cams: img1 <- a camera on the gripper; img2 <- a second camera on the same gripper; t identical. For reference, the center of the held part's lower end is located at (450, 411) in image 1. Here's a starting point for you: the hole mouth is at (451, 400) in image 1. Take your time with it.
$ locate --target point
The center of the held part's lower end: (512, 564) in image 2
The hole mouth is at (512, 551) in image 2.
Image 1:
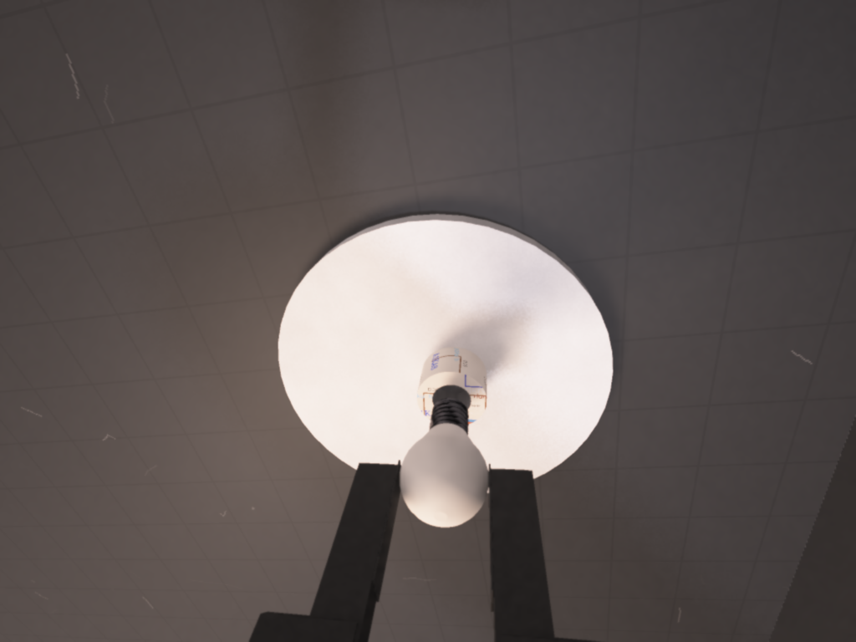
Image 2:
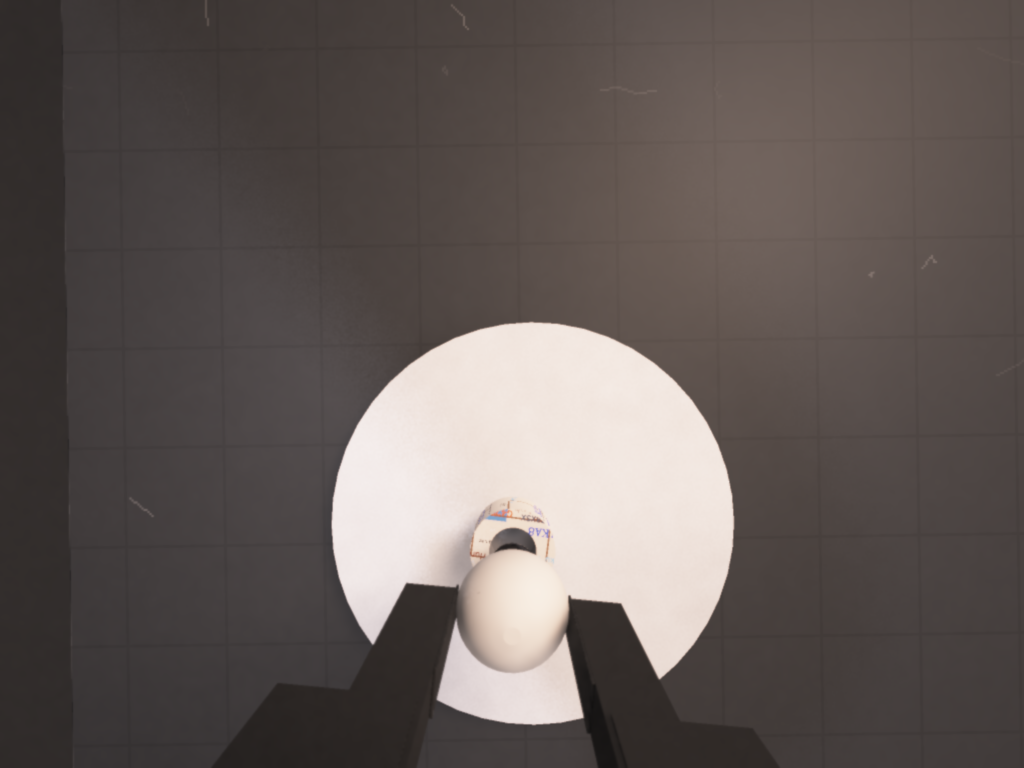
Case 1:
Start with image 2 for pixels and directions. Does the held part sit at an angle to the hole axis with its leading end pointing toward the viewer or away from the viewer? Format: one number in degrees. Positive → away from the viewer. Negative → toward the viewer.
0
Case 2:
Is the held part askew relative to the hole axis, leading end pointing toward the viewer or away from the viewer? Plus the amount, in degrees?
0°
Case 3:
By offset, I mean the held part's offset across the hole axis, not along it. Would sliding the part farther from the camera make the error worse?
Yes
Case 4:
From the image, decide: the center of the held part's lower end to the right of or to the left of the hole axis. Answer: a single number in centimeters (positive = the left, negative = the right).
+0.02
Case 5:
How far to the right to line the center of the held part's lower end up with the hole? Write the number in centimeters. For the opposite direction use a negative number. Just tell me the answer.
+0.02
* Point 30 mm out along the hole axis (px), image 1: (446, 459)
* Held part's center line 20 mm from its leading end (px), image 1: (446, 452)
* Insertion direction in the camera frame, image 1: [0.11, -0.48, 0.87]
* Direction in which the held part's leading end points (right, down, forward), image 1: [0.11, -0.48, 0.87]
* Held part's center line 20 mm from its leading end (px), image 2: (512, 591)
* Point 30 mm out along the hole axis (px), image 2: (513, 588)
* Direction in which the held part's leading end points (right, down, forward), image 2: [0.00, 0.00, 1.00]
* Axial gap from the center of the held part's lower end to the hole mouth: 0.81 cm
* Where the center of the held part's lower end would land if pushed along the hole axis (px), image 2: (512, 555)
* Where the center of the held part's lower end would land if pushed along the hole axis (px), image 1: (451, 397)
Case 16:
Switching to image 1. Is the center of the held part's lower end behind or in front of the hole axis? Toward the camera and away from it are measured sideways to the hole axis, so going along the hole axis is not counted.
In front
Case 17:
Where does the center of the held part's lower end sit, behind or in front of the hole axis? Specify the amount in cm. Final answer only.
0.13 cm in front
